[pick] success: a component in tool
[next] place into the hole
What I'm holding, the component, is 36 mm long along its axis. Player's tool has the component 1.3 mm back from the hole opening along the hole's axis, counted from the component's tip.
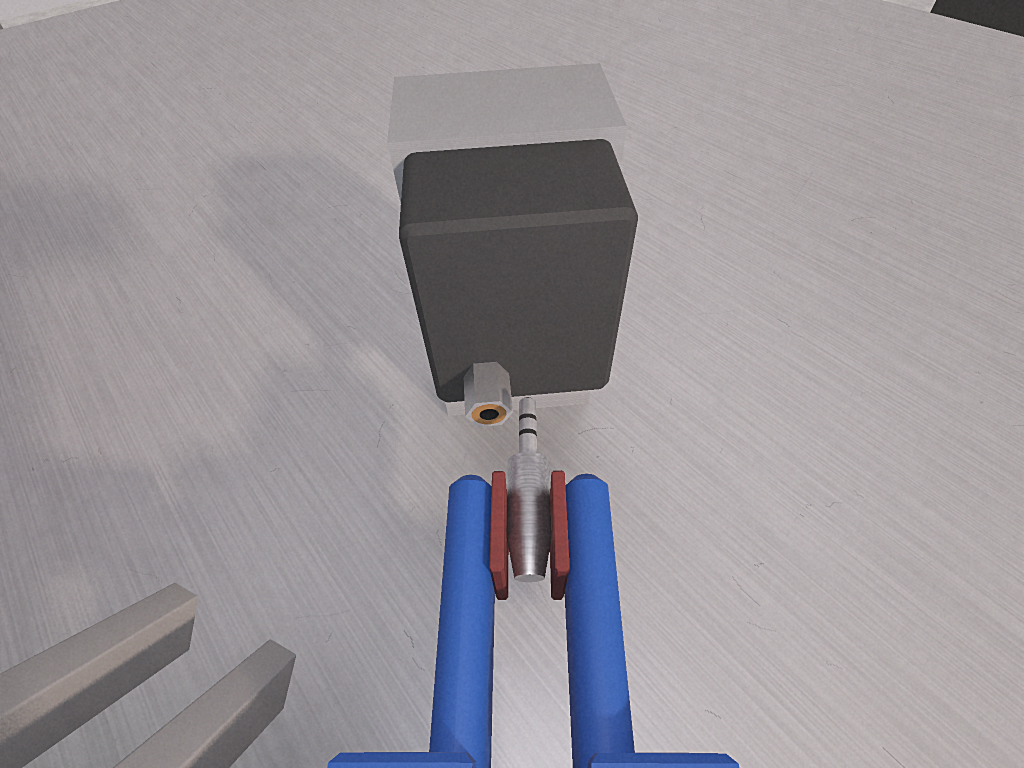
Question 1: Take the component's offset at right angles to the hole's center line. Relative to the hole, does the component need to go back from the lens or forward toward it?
Back from the lens, 6 mm.
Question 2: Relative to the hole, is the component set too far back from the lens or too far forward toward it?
Too far forward toward the lens, 6 mm.
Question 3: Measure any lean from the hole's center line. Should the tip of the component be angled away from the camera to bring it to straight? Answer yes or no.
yes
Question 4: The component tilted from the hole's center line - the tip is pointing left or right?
Right
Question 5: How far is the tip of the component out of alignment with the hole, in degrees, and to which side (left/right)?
5 degrees, right
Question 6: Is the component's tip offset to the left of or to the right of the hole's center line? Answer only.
Right
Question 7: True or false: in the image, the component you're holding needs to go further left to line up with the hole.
True
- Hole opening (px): [489, 414]
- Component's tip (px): [527, 400]
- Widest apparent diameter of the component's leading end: 12 px
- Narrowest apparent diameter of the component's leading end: 6 px
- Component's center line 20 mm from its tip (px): [528, 490]
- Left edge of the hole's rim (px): [479, 415]
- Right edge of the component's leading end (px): [533, 400]
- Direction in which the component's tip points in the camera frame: [0.00, -0.83, 0.56]
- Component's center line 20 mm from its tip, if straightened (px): [538, 487]
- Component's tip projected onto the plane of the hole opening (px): [526, 395]
